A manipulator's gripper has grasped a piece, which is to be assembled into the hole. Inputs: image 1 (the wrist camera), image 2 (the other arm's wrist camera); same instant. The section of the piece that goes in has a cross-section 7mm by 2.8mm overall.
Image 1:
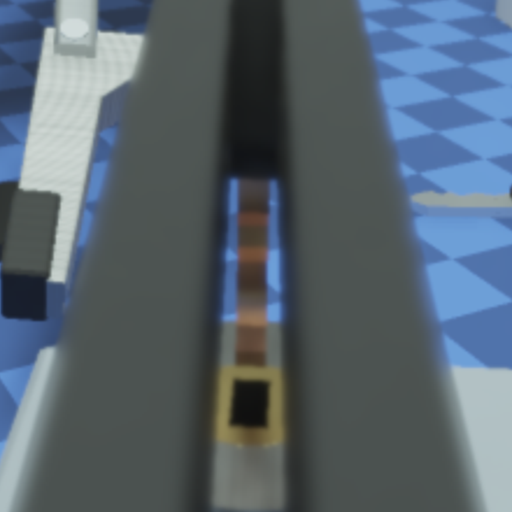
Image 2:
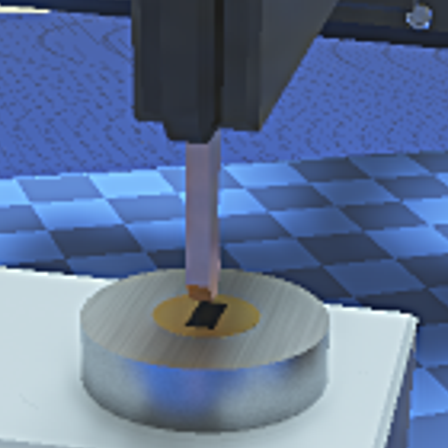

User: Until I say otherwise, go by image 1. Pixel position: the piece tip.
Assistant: (250, 360)
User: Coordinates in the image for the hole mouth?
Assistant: (249, 403)
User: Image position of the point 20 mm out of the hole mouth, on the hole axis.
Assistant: (253, 199)
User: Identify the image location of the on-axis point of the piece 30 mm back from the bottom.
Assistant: (256, 48)
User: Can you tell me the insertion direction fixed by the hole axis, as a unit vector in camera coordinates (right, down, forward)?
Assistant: [0.00, 0.96, 0.26]
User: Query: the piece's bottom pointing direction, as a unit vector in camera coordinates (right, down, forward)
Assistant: [0.00, 0.96, 0.26]
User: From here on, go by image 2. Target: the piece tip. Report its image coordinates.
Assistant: (203, 297)
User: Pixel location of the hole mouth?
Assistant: (206, 315)
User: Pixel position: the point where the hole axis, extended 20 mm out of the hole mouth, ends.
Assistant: (207, 156)
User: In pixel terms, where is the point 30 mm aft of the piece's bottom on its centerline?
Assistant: (203, 45)
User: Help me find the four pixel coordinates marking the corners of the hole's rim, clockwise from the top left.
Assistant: (200, 300), (228, 304), (213, 329), (184, 326)
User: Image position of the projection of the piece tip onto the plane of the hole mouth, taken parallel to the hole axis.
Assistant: (203, 321)
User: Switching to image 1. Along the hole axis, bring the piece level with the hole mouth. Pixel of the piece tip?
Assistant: (250, 391)
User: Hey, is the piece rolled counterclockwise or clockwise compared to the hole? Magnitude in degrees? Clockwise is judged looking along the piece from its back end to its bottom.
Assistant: counterclockwise, 2°
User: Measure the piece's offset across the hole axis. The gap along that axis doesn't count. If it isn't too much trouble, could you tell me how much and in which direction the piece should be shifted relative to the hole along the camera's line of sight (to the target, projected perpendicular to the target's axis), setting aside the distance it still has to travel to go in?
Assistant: 1.9 mm toward the camera
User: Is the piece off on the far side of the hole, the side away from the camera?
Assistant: Yes
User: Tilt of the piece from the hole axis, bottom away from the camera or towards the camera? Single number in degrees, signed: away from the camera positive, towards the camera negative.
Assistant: 0
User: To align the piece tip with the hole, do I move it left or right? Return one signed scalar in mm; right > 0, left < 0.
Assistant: 0.0
